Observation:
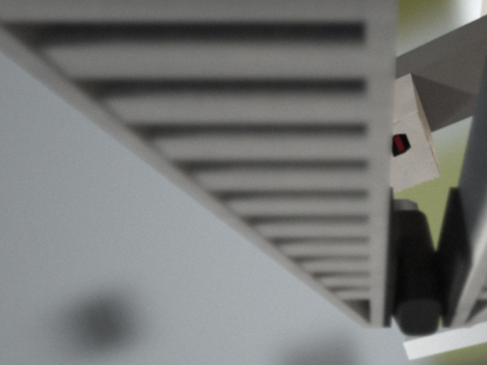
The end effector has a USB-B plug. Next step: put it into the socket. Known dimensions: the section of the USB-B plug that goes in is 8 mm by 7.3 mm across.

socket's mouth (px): [399, 144]
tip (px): [404, 211]
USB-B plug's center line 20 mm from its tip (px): [409, 244]
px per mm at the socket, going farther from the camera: 2.5
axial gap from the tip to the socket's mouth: 45 mm
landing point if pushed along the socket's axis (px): [397, 141]
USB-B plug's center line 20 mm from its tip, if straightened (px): [408, 257]

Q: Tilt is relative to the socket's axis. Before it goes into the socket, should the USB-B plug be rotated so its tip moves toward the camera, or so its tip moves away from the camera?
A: It should be rotated so its tip moves toward the camera.

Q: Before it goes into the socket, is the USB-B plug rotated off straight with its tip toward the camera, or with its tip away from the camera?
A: It's rotated with its tip away from the camera.

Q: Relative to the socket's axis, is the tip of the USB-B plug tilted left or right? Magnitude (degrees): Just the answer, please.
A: 1 deg left

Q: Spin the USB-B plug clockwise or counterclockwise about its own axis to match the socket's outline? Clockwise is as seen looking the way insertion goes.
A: counterclockwise

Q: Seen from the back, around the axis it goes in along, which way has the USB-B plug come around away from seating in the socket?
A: Clockwise

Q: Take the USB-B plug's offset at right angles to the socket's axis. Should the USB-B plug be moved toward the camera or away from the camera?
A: away from the camera

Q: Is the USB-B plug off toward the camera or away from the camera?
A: toward the camera
